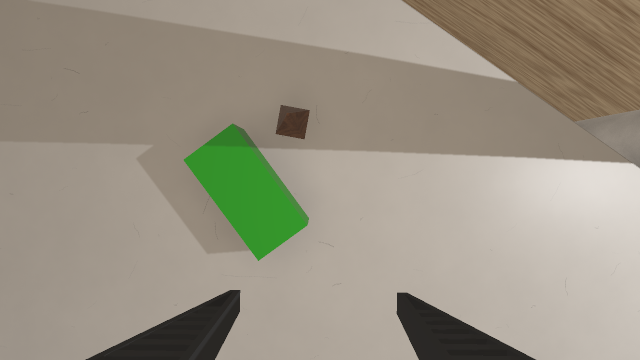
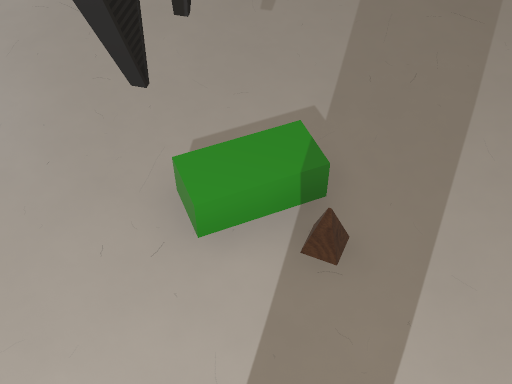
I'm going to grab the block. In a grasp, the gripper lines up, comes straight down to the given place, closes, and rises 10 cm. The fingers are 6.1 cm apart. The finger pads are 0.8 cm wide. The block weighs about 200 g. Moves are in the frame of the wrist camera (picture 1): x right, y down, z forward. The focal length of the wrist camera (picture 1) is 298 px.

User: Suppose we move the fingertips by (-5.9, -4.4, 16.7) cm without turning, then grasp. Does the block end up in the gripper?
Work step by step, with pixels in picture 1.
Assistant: Open fingertips: (224, 182) and (289, 183)
Their height above the table: 1.3 cm
Way in: a finger hits the block at (211, 179).
Answer: No.

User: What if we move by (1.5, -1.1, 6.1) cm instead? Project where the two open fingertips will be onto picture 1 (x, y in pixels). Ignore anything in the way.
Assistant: (293, 239) and (396, 241)

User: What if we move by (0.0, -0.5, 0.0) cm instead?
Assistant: (240, 287) and (396, 289)

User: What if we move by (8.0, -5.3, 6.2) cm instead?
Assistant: (401, 169) and (504, 171)

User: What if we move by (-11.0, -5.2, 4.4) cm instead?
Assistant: (57, 170) and (170, 172)

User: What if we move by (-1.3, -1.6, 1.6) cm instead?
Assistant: (220, 248) and (357, 250)

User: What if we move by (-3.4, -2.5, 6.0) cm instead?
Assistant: (209, 216) and (312, 217)
